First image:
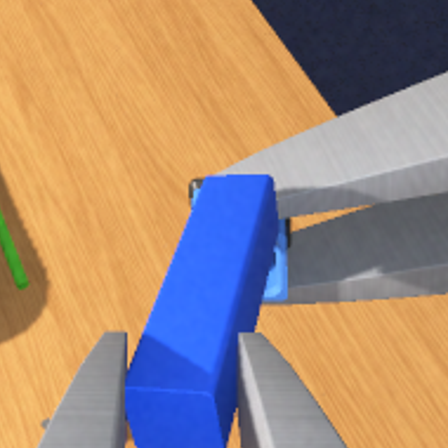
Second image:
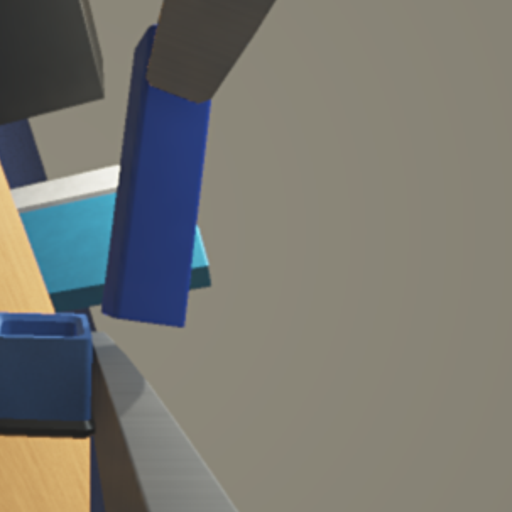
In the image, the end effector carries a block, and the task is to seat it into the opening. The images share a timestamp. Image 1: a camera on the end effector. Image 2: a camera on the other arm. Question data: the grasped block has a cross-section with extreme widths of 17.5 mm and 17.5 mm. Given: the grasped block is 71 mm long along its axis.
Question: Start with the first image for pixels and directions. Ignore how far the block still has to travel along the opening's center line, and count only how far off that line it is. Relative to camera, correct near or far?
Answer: Far
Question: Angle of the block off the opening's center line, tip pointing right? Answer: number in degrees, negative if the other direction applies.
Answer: 9
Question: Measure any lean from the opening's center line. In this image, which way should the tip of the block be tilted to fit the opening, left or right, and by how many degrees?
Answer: Left, 9 degrees
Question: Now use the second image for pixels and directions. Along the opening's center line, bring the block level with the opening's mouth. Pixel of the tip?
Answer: [140, 329]
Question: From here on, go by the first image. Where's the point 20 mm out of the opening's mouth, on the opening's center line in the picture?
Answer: [237, 325]
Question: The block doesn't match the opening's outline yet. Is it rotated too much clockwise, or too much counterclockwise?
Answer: It's rotated too much counterclockwise.
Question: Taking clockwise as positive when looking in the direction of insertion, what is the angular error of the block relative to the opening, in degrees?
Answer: -5°
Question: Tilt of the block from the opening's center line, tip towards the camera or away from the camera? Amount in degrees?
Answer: away, 6 degrees
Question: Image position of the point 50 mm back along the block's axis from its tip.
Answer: [198, 342]
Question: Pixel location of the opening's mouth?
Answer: [239, 269]
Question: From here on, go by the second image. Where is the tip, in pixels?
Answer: [140, 320]
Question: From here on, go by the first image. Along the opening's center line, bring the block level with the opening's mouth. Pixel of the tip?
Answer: [242, 198]
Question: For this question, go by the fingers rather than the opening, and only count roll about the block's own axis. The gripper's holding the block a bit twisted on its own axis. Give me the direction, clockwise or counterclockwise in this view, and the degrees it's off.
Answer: Counterclockwise, 11°
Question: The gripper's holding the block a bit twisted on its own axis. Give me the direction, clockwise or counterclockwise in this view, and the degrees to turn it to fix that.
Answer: Clockwise, 11°
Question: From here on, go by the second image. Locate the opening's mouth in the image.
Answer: [38, 324]
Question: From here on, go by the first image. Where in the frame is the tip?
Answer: [242, 203]
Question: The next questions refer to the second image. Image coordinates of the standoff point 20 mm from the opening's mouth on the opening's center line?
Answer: [39, 246]
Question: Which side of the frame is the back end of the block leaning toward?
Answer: Right
